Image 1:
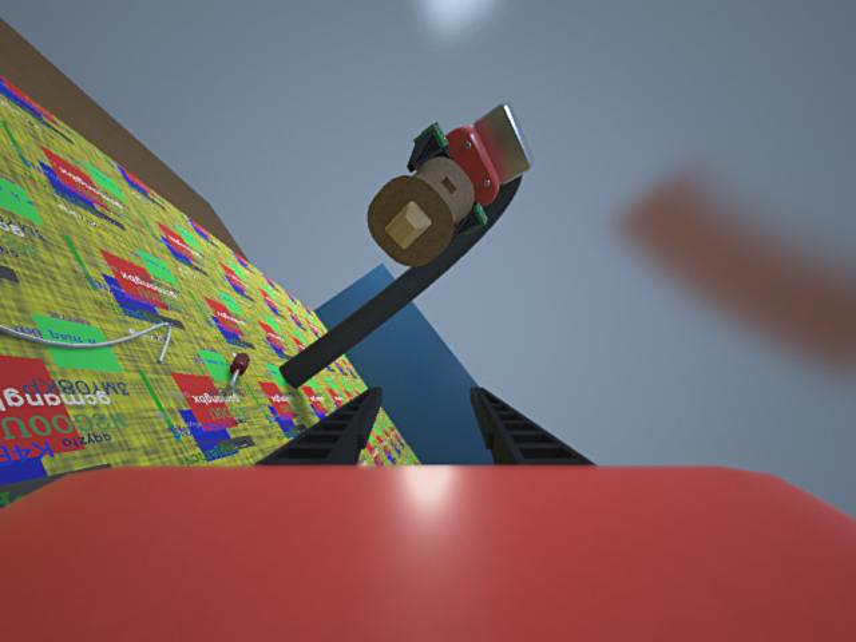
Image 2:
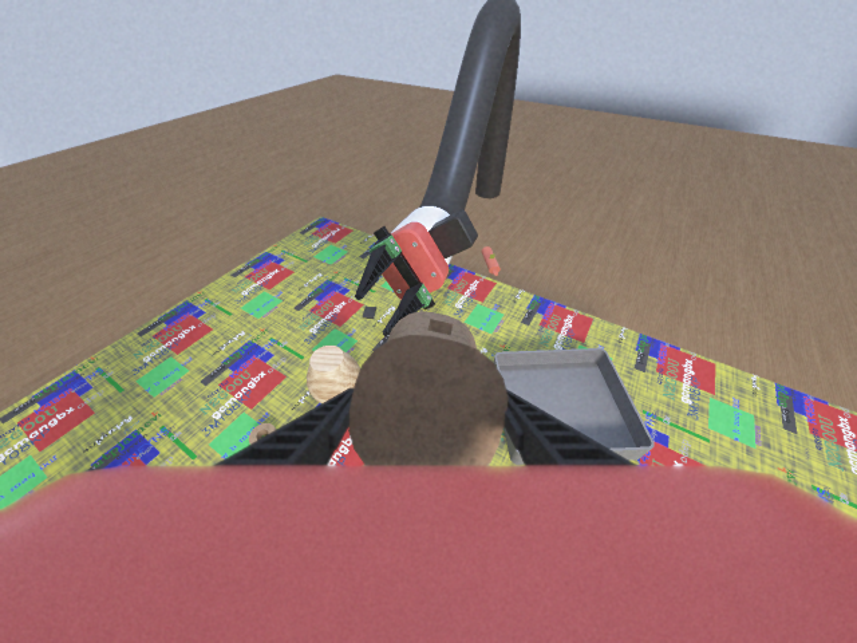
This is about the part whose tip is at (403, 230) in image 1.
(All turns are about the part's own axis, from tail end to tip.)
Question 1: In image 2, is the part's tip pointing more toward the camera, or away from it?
Away
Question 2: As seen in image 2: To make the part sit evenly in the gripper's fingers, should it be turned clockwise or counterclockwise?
Counterclockwise
